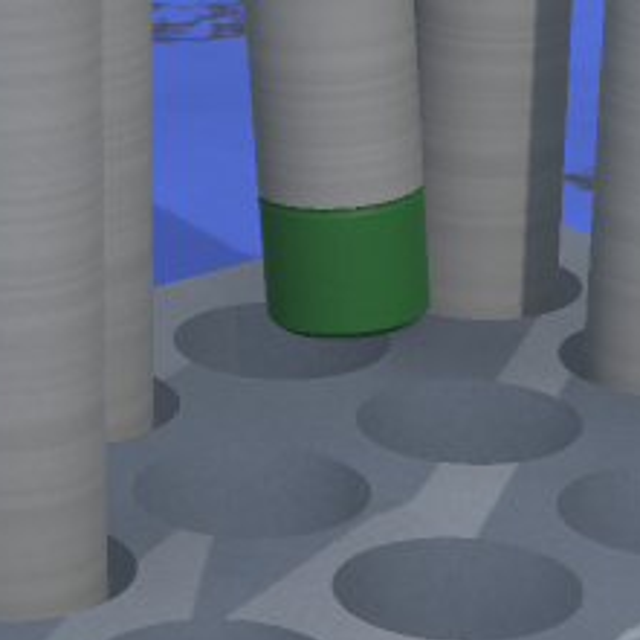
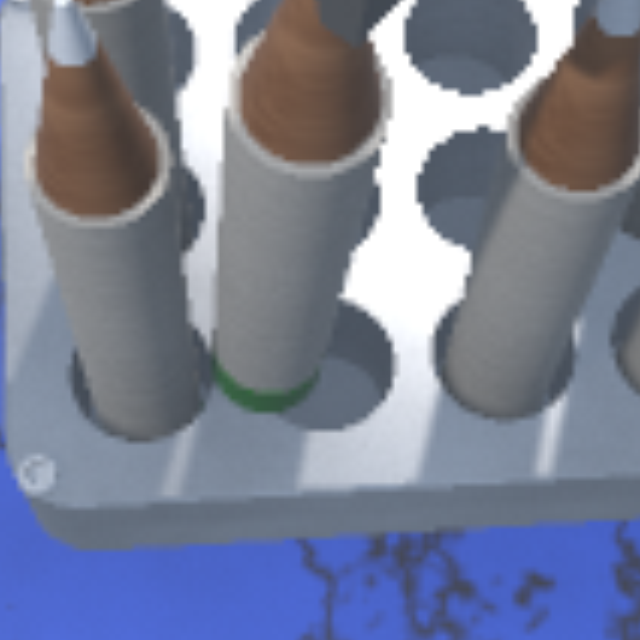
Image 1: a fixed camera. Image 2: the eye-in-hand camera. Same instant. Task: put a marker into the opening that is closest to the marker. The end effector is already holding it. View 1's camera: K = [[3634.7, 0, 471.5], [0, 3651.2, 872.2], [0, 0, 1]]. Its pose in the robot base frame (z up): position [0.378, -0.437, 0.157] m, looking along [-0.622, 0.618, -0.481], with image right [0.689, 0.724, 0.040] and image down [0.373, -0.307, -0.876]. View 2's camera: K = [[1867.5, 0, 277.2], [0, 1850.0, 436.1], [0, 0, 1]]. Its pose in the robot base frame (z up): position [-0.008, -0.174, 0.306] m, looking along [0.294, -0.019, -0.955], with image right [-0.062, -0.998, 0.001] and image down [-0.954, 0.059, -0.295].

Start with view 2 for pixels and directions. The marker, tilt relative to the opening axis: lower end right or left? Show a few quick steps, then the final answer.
Lower end at [266, 361]
50 mm back along its center line: [281, 268]
If it were straight, that would be at [264, 242]
The difference has a component of 18.2 px right
At about 7.22 px/mm, that's 18.2 / 7.22 = 2.5 mm
Its top leans asin(2.5 / 50) = 3° that way, so its lower end points left
Final answer: left
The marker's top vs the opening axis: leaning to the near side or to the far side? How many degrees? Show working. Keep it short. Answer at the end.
Lower end at [266, 361]
50 mm back along its center line: [281, 268]
If it were straight, that would be at [264, 242]
The difference has a component of 25.0 px to the near side
At about 6.63 px/mm, that's 25.0 / 6.63 = 3.8 mm
Its top leans asin(3.8 / 50) = 4° that way, so its lower end points to the far side
Final answer: near side, 4 degrees
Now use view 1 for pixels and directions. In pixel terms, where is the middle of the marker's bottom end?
[349, 315]
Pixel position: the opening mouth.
[281, 339]
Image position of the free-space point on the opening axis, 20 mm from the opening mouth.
[284, 162]
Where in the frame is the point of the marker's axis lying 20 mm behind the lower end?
[337, 137]
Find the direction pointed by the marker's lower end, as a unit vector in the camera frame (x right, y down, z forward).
[0.05, 0.89, 0.46]
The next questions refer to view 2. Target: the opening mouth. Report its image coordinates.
[323, 363]
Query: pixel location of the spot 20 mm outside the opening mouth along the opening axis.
[326, 320]
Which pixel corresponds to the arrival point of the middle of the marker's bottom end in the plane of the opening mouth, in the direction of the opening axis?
[266, 363]
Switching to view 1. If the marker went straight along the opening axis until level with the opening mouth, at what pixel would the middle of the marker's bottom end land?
[348, 322]
